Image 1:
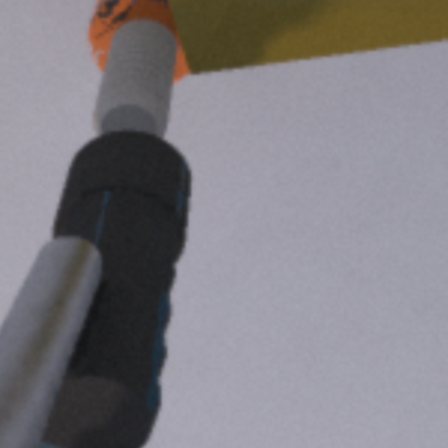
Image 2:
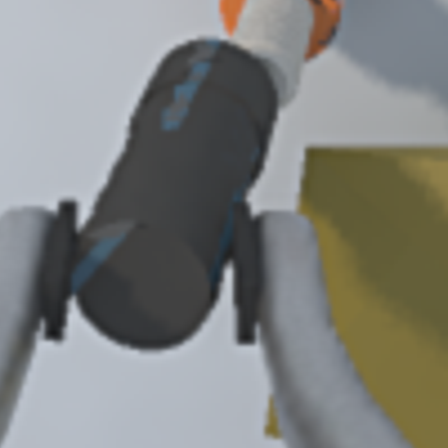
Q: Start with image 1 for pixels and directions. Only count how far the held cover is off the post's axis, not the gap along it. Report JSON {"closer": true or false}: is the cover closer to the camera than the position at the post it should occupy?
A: {"closer": false}
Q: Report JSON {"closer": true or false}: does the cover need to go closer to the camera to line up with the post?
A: {"closer": true}
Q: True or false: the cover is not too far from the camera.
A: False
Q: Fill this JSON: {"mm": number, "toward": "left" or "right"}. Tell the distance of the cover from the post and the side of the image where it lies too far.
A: {"mm": 1.5, "toward": "right"}
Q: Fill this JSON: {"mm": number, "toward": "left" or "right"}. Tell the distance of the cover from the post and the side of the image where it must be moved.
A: {"mm": 1.5, "toward": "left"}
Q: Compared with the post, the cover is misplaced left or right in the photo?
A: Right
